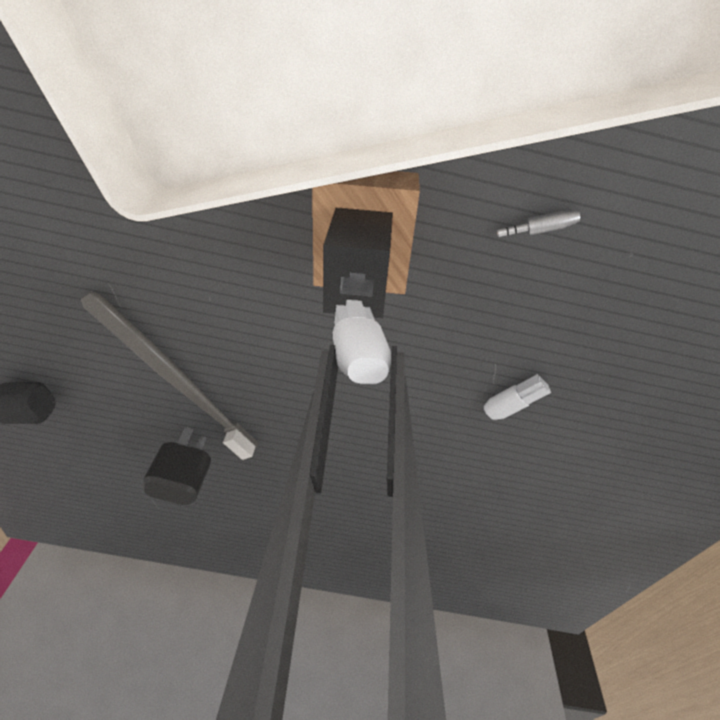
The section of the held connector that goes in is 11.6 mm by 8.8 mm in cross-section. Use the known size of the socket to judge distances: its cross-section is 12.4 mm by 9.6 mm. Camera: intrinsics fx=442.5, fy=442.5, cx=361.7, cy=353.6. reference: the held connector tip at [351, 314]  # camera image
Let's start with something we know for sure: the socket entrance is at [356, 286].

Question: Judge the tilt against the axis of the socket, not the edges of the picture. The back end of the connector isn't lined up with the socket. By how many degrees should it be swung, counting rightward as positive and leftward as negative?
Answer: -10°
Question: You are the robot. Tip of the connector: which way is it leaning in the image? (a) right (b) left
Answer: b
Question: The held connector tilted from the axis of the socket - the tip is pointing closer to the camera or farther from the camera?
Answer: Farther
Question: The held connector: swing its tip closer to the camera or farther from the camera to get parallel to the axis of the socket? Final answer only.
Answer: Closer
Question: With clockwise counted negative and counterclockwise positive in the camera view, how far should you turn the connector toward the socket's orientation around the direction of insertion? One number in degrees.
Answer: +5°
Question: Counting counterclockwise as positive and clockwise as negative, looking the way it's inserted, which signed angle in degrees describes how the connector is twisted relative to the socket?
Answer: -5°
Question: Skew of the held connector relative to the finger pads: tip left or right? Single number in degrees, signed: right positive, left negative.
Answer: -12
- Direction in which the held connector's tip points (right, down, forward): [-0.13, -0.47, 0.87]
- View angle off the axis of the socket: 32 degrees
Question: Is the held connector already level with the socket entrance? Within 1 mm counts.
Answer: No
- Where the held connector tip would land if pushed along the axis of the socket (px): [356, 286]
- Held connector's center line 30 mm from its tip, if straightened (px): [342, 372]
